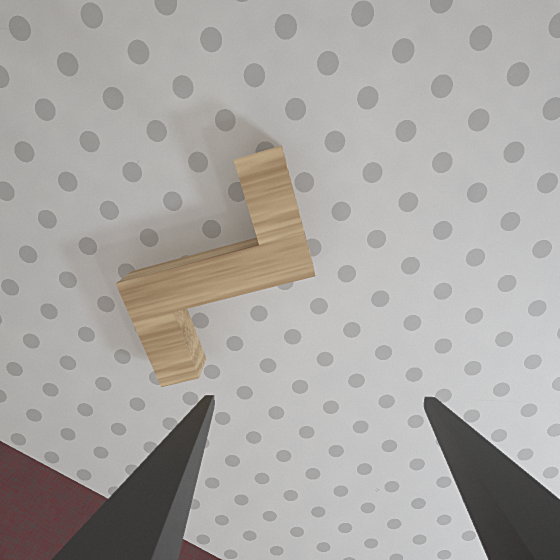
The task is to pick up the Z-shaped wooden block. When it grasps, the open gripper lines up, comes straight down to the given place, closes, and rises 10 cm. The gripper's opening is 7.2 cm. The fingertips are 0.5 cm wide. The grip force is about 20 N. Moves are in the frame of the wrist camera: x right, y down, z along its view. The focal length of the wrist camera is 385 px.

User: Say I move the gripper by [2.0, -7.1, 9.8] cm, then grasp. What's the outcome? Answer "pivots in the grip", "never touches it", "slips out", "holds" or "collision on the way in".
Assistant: collision on the way in

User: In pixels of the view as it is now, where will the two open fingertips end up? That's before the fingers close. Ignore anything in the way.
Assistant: [275, 231] and [395, 230]

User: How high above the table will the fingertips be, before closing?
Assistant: 0.5 cm

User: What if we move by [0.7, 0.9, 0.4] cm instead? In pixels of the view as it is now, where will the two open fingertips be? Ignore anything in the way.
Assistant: [235, 421] and [438, 423]

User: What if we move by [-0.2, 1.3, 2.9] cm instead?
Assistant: [222, 407] and [394, 409]

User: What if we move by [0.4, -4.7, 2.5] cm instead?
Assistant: [233, 266] and [410, 266]

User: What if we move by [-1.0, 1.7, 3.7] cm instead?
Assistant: [206, 410] and [369, 412]

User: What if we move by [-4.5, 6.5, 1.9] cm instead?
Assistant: [109, 548] and [290, 551]

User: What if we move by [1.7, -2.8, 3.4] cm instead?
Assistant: [267, 309] and [434, 310]

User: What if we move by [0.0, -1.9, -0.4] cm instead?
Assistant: [212, 345] and [427, 346]
